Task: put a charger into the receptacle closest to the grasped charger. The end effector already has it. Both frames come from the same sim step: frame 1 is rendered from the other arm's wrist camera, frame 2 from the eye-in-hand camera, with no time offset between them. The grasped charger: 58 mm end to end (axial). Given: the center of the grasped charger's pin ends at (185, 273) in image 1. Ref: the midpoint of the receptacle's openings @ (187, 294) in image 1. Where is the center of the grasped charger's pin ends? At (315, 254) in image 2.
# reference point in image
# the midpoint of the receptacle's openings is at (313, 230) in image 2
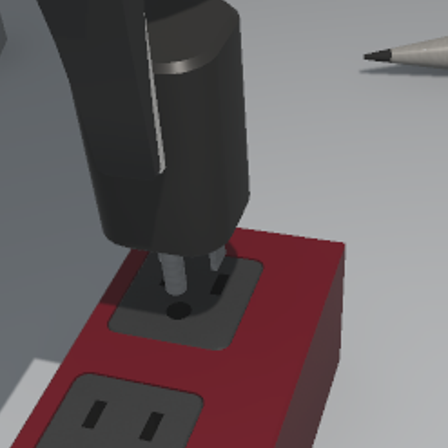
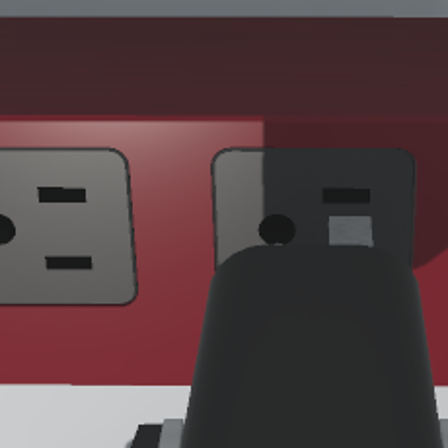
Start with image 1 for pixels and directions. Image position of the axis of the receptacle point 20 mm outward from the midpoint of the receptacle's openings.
(178, 225)
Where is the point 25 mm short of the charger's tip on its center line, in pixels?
(172, 181)
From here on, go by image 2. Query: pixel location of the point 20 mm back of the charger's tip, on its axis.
(314, 345)
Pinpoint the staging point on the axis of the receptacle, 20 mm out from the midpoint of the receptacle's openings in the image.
(313, 313)
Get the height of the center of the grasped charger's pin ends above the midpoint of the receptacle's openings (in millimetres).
6
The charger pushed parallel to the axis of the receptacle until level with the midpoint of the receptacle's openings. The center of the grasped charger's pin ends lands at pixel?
(315, 231)
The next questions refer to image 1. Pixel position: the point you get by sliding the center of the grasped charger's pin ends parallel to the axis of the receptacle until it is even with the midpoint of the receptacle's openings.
(188, 293)
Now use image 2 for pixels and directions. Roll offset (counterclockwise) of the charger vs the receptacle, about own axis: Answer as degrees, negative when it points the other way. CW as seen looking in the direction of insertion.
0
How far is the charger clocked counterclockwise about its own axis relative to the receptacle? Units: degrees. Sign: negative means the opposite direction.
0
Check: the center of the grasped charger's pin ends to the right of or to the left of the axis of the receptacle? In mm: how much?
0 mm
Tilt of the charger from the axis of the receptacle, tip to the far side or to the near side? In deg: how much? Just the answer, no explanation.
0°
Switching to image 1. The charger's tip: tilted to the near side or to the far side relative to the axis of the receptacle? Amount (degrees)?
0°
